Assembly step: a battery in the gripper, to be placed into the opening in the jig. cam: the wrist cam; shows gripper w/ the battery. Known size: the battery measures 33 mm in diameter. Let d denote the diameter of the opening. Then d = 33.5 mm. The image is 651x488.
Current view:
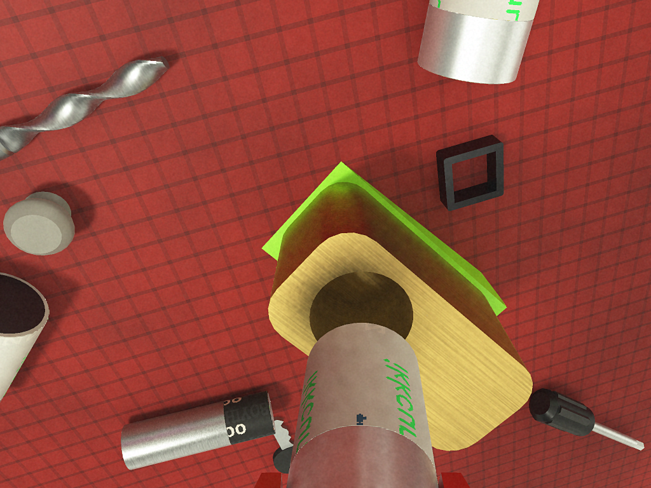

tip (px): (362, 370)
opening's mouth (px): (361, 318)
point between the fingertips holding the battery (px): (360, 485)
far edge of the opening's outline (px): (366, 361)
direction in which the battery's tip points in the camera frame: [0.06, -0.38, 0.92]
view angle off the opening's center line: 31°
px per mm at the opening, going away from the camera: 2.7
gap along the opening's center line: 18 mm
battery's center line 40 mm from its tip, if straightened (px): (373, 478)
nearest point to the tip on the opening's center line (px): (365, 350)
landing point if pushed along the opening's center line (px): (358, 336)
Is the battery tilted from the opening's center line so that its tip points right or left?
right
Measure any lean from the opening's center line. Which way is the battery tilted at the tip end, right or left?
Right
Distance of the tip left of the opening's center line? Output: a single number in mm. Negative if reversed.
2
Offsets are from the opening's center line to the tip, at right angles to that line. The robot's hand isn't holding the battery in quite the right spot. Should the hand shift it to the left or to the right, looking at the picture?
It should shift it to the right.
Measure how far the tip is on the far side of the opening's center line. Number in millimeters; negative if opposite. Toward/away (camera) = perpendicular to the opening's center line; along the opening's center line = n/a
7
